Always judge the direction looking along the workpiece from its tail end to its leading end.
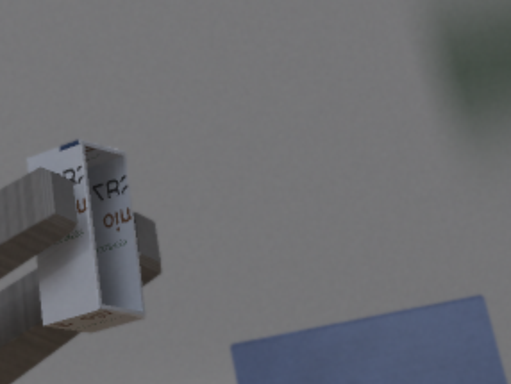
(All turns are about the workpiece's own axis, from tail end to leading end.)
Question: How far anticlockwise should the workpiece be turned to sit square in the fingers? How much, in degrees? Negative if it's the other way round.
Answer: +13
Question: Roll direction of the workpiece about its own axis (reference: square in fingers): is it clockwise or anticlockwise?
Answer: Clockwise
